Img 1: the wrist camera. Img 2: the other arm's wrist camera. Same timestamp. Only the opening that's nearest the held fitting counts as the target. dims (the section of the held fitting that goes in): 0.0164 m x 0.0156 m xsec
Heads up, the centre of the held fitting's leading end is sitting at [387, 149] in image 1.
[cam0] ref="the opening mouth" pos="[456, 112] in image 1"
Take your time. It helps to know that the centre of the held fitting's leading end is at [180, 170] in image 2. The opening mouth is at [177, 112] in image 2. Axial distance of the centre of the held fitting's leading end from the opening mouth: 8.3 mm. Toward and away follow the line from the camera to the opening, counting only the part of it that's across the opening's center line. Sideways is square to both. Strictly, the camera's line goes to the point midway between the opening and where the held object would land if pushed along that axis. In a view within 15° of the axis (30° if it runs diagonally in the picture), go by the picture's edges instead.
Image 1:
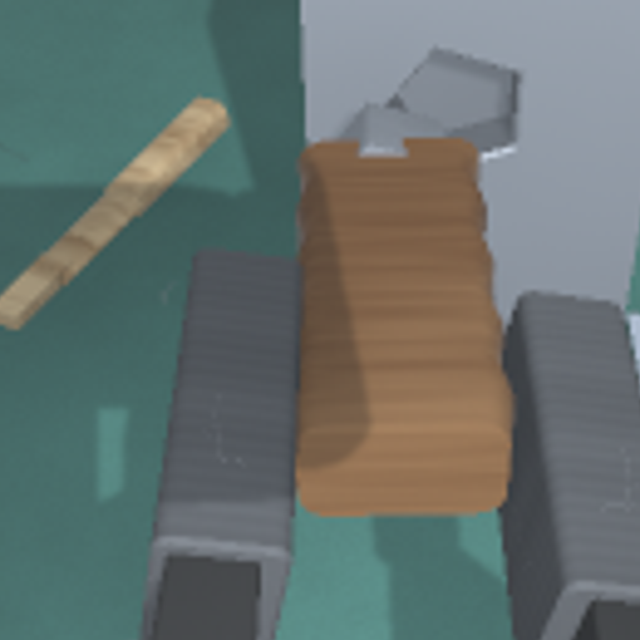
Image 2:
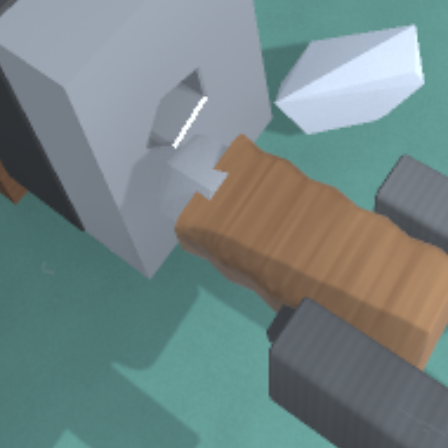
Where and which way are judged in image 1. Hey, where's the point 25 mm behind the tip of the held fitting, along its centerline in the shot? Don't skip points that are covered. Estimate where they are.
[393, 270]
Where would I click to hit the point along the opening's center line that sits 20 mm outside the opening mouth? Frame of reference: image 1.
[463, 203]
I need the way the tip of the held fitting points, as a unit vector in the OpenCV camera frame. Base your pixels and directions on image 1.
[0.00, -0.64, 0.77]
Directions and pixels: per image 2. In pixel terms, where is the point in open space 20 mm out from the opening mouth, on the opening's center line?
[256, 163]
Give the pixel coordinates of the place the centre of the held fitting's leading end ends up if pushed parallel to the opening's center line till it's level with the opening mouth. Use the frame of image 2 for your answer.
[148, 148]
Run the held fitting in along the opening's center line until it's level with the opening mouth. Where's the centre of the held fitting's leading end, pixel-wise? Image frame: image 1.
[387, 113]
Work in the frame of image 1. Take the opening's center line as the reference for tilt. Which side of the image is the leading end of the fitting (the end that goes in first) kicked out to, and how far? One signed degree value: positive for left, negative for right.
1.6°
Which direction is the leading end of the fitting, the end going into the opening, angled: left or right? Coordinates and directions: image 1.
left
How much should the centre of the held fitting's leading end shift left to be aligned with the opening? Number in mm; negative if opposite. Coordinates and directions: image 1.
-9
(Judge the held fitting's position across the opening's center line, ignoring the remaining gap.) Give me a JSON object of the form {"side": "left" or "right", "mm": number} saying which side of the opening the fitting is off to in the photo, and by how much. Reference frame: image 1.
{"side": "left", "mm": 9}
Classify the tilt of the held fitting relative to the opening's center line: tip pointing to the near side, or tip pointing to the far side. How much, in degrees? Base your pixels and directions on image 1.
1.5° to the far side
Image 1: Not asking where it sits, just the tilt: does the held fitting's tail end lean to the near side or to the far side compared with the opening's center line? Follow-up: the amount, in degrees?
1.5° to the near side
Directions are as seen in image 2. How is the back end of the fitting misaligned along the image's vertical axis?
Tilted up
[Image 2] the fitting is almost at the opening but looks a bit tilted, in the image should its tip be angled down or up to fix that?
its tip should be angled up.
